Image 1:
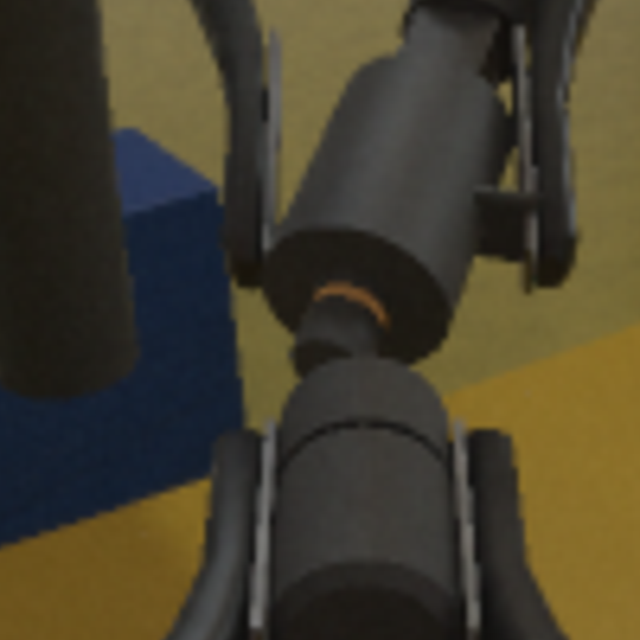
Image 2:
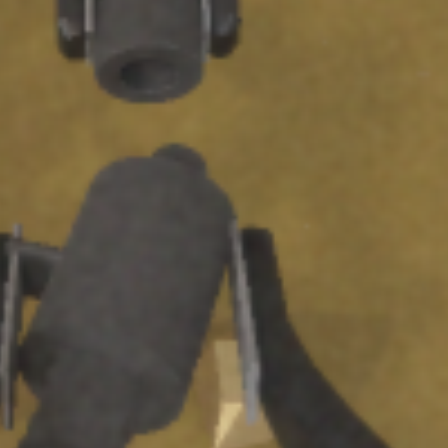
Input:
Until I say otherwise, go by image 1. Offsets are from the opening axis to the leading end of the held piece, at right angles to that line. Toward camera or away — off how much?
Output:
2 mm away from the camera.

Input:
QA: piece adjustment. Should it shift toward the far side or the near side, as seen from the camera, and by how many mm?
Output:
Near side, 2 mm

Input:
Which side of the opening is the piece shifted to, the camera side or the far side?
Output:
The far side, 2 mm.

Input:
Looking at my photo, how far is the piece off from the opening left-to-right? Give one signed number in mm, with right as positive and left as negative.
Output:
-3 mm

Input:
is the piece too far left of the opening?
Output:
yes

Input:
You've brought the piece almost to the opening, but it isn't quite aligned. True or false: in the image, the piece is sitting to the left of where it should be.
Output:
True

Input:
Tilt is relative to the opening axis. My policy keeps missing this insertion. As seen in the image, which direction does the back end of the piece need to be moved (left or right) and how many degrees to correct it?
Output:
Left, 16 degrees

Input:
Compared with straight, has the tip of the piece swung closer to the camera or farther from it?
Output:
farther

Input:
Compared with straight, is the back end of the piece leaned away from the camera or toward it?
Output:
Toward the camera
